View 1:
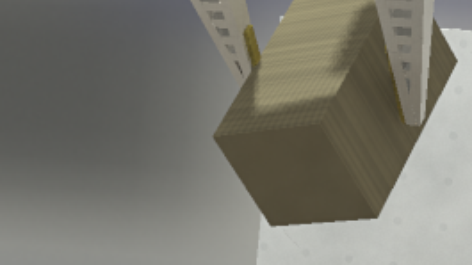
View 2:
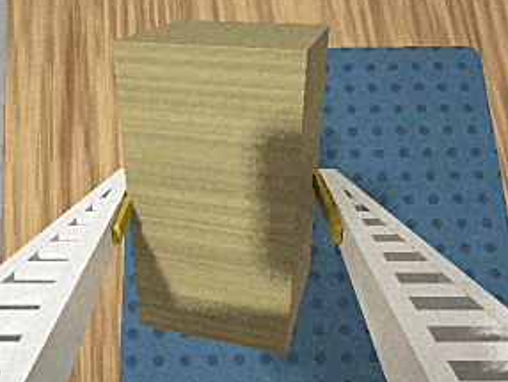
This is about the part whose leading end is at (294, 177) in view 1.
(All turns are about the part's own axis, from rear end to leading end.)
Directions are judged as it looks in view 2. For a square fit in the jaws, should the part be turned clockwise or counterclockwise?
counterclockwise
